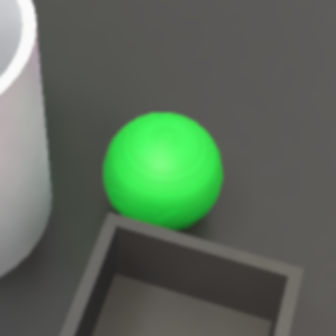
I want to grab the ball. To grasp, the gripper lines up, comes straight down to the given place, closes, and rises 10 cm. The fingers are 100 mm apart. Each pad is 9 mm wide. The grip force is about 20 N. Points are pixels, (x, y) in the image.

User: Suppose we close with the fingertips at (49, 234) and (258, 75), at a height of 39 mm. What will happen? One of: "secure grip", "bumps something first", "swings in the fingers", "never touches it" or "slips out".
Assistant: slips out
